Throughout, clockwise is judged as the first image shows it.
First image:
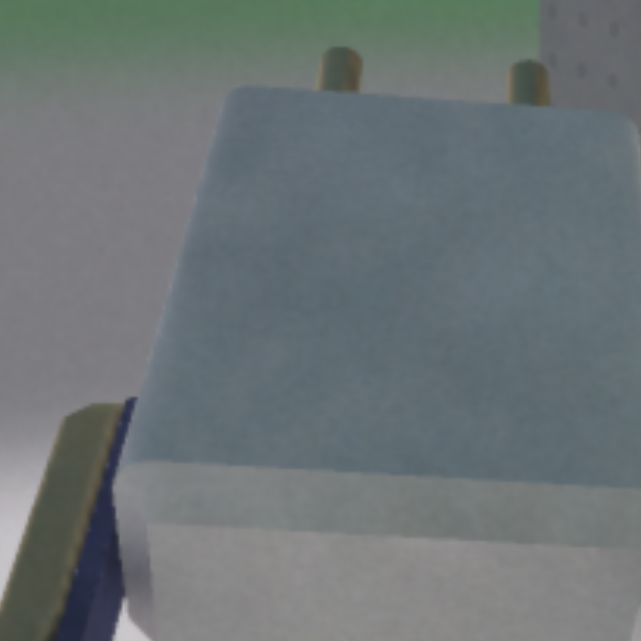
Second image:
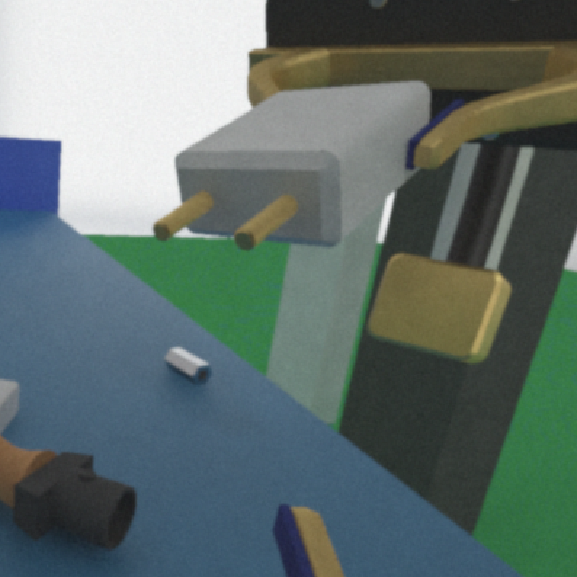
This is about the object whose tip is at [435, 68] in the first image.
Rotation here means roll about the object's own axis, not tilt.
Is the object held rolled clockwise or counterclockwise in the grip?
Clockwise
